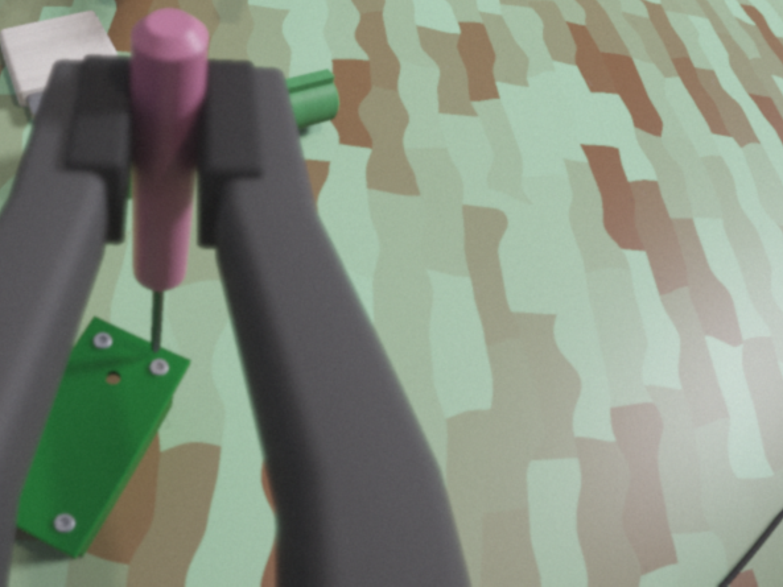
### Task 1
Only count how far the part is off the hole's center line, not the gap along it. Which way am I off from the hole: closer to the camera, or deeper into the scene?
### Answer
Deeper into the scene.
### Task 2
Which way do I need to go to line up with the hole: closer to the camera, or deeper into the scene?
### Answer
Closer to the camera.
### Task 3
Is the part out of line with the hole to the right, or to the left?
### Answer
right
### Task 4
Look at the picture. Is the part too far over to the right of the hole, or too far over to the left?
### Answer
right
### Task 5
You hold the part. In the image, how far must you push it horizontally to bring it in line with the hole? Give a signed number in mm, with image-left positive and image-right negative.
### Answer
+10 mm
